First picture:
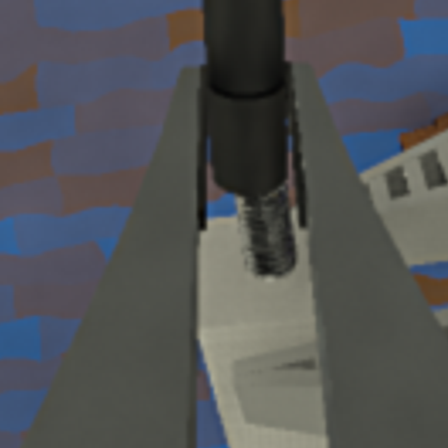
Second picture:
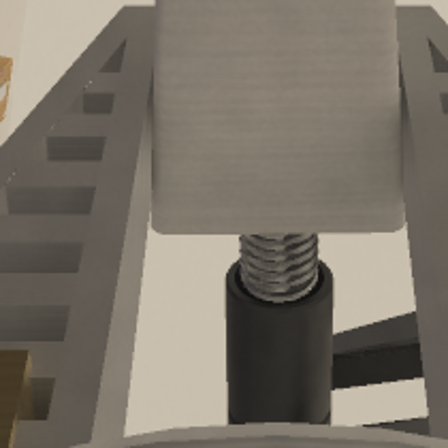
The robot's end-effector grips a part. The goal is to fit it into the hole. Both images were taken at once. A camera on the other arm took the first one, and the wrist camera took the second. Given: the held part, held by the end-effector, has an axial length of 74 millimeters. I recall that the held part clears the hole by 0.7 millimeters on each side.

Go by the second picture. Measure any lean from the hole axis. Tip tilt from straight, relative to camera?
5.4° away from the camera.
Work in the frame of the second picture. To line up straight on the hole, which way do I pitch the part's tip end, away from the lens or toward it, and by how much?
Toward the lens, 5.4°
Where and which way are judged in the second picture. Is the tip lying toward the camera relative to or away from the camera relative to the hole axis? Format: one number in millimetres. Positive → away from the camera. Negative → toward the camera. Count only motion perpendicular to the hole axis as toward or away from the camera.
-1.5
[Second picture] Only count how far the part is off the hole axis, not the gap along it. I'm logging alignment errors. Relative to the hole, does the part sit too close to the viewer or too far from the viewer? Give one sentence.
It sits too close to the viewer.
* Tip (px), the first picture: [259, 179]
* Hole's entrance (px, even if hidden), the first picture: [250, 174]
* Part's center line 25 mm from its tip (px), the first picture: [276, 294]
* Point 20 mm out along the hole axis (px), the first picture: [254, 269]
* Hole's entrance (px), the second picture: [279, 276]
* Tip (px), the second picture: [279, 276]
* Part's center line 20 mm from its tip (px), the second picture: [277, 142]
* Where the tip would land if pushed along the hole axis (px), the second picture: [279, 284]
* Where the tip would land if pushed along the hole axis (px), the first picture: [259, 174]
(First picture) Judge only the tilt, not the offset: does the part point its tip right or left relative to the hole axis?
Left
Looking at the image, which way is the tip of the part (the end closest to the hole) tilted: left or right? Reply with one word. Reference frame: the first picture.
left
